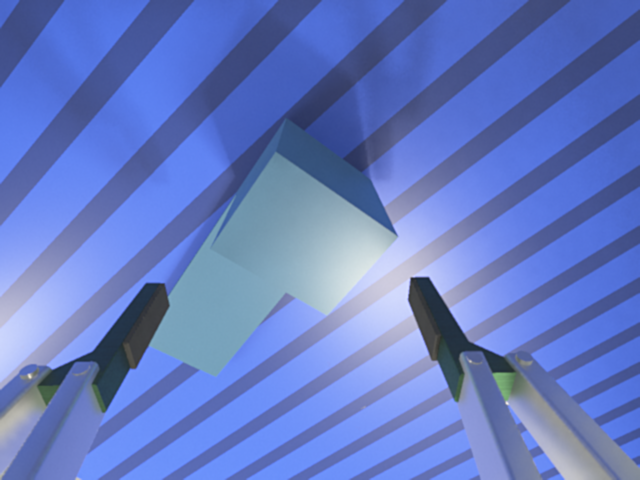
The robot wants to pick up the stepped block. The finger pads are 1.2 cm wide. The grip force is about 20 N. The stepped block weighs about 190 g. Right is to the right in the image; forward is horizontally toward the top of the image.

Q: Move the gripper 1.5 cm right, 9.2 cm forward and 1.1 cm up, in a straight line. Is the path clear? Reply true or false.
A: true
